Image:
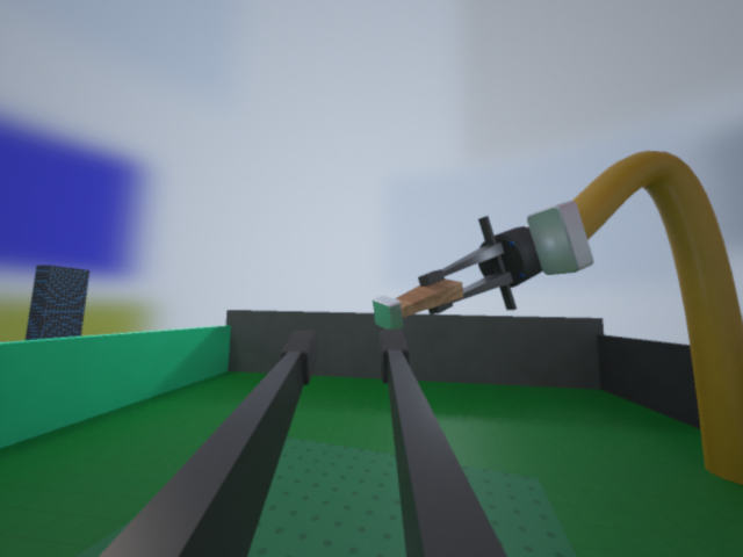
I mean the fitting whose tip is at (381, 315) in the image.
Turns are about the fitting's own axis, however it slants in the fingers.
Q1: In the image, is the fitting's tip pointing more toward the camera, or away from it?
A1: Toward

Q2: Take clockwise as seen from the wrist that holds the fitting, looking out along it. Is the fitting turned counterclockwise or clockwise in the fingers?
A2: Counterclockwise

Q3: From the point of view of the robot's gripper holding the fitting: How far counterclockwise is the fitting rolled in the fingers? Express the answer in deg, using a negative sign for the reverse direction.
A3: +17
